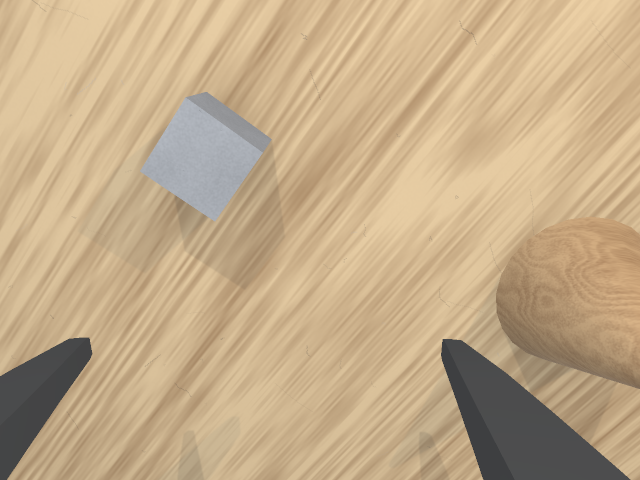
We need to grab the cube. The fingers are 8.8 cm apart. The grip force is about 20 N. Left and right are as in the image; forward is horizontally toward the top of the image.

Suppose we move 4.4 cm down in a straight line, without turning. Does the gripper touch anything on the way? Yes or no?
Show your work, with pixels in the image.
Path of the gripper's tip: (265, 346) to (280, 274)
Height above the table: 5.4 cm to 1.0 cm
Nothing is in the way.
Answer: No
